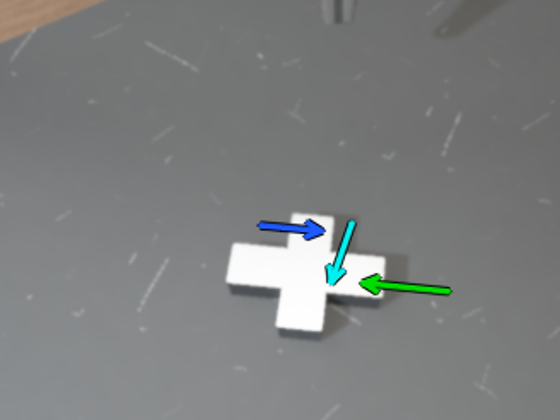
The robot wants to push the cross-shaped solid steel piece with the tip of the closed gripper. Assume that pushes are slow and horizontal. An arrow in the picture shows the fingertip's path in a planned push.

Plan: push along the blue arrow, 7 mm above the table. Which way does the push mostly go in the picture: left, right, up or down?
right

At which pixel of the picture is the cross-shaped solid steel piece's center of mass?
[306, 276]

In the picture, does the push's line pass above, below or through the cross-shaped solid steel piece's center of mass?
Above it

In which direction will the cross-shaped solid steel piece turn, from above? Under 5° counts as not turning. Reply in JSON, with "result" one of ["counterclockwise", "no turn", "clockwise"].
{"result": "clockwise"}
